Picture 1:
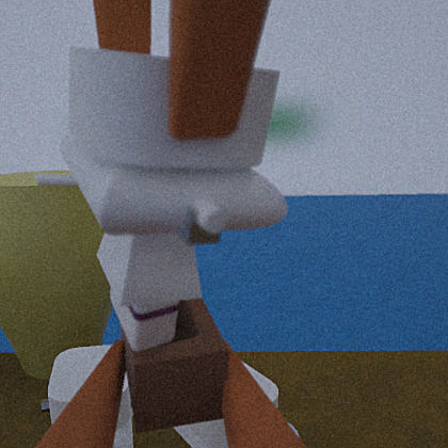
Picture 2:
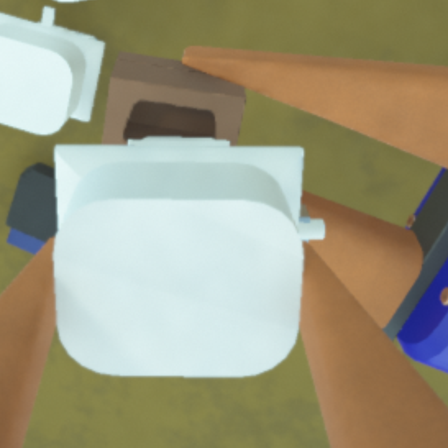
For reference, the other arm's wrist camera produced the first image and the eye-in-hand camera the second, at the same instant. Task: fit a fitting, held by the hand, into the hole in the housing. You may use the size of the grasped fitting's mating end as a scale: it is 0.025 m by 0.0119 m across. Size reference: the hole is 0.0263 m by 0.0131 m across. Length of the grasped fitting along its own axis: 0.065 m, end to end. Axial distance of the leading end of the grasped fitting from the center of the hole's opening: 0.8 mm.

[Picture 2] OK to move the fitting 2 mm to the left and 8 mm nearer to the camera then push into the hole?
Not yet. Tilt the fitting's rear end 6° further from the camera, pivoting on its tip. Turn it 9° clockwise, as seen from its rear end. Then make that move, and slide it straight in.
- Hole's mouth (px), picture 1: (167, 313)
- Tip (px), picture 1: (141, 320)
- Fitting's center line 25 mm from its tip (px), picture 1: (149, 235)
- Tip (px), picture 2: (178, 156)
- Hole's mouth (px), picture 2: (171, 128)
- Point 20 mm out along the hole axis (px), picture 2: (169, 162)
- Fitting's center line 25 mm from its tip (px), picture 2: (178, 195)
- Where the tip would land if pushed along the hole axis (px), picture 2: (178, 155)
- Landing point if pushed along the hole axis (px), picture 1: (141, 322)
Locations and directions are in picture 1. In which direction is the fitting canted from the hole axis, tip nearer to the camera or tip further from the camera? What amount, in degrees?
Nearer, 1°
